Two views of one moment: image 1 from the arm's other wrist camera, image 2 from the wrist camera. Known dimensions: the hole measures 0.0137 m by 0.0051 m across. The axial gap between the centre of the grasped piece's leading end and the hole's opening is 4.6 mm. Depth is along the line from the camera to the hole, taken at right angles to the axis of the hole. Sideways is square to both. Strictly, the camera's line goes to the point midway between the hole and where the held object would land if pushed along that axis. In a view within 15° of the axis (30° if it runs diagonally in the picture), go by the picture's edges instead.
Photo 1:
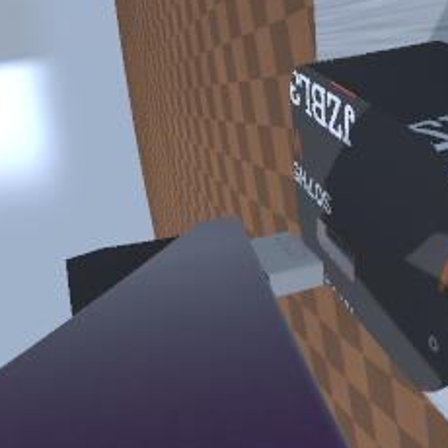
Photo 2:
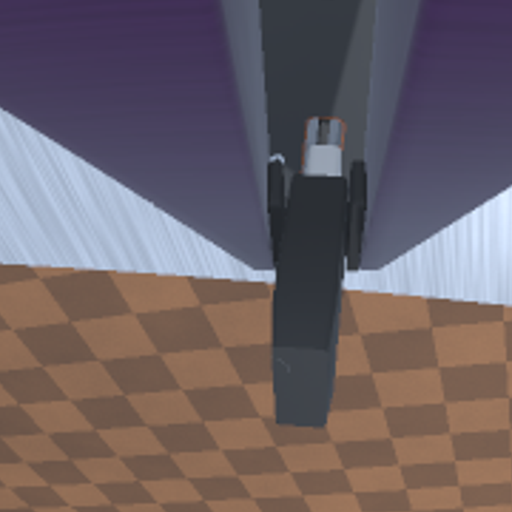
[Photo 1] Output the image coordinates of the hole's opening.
x=334, y=248

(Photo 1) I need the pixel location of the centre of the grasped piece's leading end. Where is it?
x=306, y=256

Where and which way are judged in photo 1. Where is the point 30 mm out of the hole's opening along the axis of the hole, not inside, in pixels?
x=150, y=293

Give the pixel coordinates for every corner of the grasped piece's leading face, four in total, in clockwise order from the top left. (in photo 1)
x=290, y=228, x=324, y=262, x=325, y=287, x=291, y=252

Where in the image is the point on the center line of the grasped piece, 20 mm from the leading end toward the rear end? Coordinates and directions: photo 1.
x=185, y=283

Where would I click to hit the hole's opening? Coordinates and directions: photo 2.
x=322, y=153

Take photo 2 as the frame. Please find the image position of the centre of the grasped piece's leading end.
x=324, y=178

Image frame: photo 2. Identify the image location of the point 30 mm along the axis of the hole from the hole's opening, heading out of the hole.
x=313, y=312

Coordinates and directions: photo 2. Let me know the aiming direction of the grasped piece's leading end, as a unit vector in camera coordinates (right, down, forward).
[0.09, -0.83, 0.54]

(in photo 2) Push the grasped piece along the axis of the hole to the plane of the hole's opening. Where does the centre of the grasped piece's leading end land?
x=326, y=157

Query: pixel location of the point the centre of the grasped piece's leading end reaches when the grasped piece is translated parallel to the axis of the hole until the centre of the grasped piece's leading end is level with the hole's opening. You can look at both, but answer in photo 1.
x=332, y=249

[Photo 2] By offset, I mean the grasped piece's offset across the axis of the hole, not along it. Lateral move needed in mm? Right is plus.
-0.6 mm

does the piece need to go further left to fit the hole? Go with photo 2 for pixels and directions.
yes

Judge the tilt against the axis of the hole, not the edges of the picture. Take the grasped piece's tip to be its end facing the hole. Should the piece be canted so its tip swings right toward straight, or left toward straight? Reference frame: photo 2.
Left

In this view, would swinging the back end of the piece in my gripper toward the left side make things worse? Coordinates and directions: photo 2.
Yes

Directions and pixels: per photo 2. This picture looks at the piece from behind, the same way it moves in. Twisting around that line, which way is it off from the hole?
Counterclockwise.

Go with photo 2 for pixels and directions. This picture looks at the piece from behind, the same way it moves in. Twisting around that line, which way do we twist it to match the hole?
Clockwise.

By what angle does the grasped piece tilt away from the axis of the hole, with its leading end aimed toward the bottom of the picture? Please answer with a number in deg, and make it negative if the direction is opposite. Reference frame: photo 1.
1

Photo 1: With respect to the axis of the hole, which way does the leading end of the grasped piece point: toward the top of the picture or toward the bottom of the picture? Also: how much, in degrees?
1° down
